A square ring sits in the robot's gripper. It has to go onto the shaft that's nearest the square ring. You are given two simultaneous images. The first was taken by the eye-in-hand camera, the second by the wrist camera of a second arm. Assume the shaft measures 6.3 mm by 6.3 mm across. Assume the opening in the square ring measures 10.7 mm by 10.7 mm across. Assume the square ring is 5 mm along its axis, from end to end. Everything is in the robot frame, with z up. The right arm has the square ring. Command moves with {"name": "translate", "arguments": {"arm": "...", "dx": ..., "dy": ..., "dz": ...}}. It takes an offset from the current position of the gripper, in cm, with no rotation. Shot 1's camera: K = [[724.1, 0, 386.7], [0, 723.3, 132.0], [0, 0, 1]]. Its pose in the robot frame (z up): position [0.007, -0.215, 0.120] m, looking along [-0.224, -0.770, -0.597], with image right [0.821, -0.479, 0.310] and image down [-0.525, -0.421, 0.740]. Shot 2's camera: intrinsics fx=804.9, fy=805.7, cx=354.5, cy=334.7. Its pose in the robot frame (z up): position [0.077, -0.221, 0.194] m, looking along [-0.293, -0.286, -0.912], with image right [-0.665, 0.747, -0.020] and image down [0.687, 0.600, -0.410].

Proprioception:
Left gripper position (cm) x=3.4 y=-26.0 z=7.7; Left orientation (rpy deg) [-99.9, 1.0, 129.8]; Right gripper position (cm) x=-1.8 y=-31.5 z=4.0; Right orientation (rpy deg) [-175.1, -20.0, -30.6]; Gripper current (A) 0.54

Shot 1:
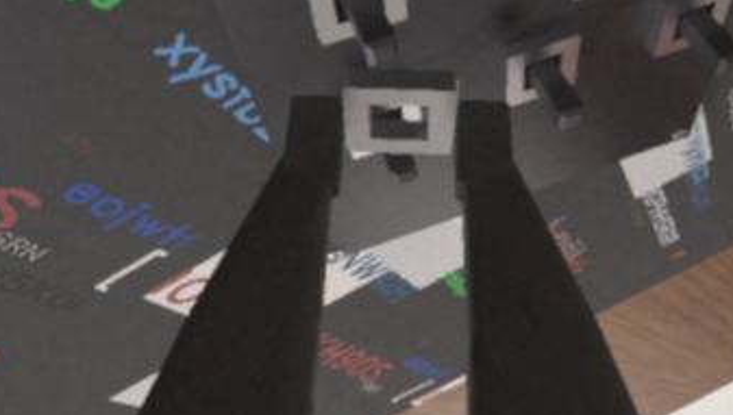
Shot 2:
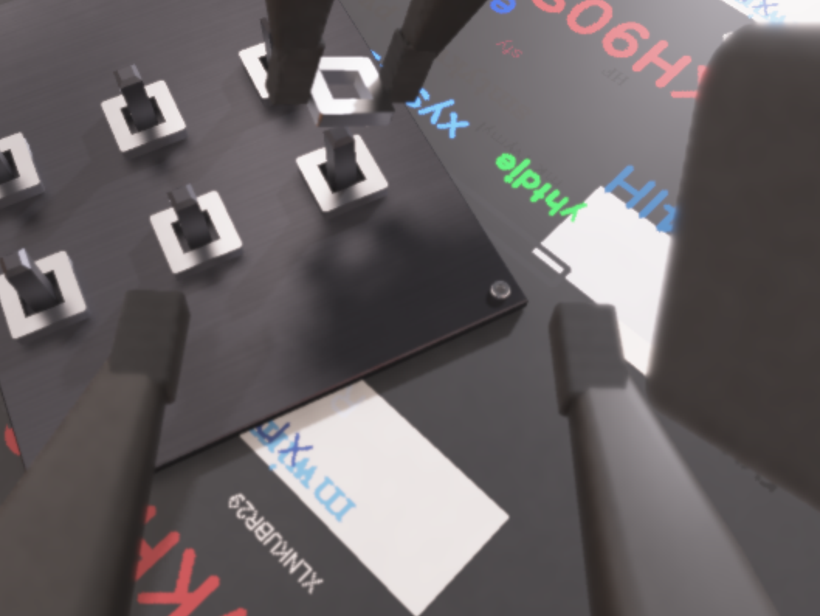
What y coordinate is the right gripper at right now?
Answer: -31.5

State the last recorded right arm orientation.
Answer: [-175.1, -20.0, -30.6]
